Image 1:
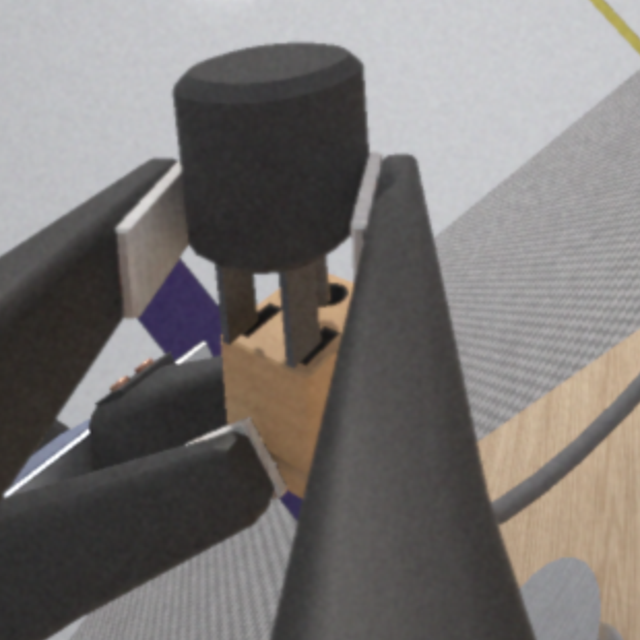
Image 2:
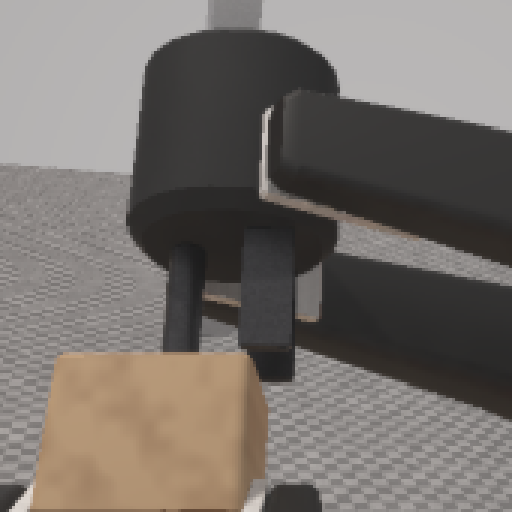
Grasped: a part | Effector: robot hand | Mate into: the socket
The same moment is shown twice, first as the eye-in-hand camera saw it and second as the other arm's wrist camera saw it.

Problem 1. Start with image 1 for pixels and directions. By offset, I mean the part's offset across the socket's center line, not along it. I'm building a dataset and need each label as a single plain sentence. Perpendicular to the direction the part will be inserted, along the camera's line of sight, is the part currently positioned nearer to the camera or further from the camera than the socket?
It is positioned nearer to the camera.

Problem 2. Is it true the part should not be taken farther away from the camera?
No

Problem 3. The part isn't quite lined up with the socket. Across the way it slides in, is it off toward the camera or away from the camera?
toward

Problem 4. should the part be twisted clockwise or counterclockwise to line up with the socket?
clockwise

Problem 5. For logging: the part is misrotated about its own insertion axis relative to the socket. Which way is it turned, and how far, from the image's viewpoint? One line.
counterclockwise 3 degrees

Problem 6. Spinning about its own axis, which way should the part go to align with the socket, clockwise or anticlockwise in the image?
It should go clockwise.

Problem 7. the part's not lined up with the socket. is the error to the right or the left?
to the left

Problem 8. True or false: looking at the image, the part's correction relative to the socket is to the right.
True

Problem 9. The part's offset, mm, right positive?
-2.4 mm

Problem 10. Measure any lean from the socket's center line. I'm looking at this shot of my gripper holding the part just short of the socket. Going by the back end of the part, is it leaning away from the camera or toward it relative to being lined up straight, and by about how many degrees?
Away from the camera, 2°
